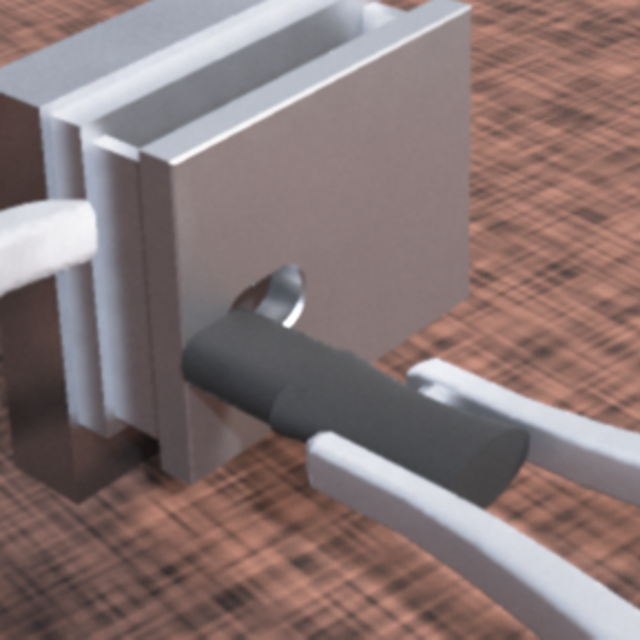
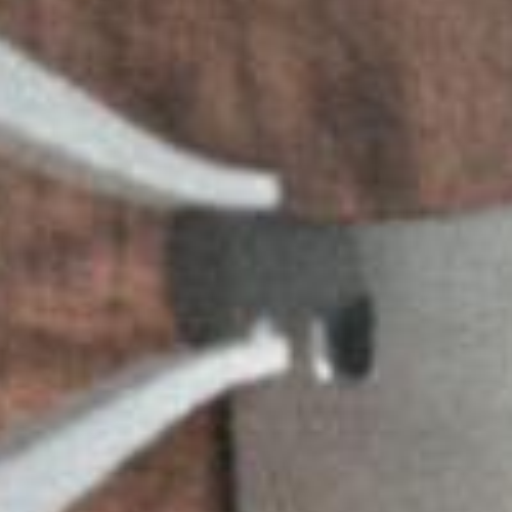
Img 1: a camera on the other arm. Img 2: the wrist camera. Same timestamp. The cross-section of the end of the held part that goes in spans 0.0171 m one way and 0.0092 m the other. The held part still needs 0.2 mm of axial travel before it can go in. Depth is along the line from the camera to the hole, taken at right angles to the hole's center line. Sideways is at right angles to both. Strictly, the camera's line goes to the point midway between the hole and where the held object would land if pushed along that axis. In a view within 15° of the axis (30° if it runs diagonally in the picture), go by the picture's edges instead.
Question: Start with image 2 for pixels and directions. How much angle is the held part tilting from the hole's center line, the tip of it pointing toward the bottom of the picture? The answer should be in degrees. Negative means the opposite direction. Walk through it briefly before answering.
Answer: Tip at [337, 266]
30 mm back along its center line: [261, 271]
If it were straight, that would be at [261, 271]
The difference has a component of 0.3 px toward the bottom of the picture
At about 6.71 px/mm, that's 0.3 / 6.71 = 0.0 mm
Its back end leans asin(0.0 / 30) = 0° that way
=> 0

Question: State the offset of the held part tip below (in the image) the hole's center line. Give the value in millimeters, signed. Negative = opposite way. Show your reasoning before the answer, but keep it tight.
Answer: Tip at [337, 266], hole at [346, 332]
Gap along the axis ≈ 0.2 mm
Pushed straight in, it lands at [337, 266]
Its miss has a component of 66.8 px toward the top of the picture
Scale that way ≈ 5.76 px/mm
Offset = 66.8 / 5.76 = 11.6 mm
=> -11.6

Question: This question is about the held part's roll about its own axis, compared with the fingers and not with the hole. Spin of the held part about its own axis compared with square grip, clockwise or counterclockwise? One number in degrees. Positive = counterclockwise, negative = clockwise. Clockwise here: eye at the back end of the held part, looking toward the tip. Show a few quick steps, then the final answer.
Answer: Across its tip, its midline runs from [334, 220] to [339, 312]
Square in the fingers, that would run from [334, 220] to [339, 312]
So it's rolled about 0°
=> 0
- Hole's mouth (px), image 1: [266, 309]
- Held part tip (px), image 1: [217, 345]
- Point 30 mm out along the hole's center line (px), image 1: [420, 379]
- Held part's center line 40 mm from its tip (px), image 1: [429, 447]
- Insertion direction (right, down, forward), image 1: [-0.67, -0.24, 0.70]
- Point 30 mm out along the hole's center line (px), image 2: [271, 348]
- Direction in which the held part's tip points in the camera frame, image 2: [0.44, -0.06, 0.89]
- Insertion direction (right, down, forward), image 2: [0.44, -0.06, 0.89]
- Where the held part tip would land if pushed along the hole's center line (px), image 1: [216, 344]
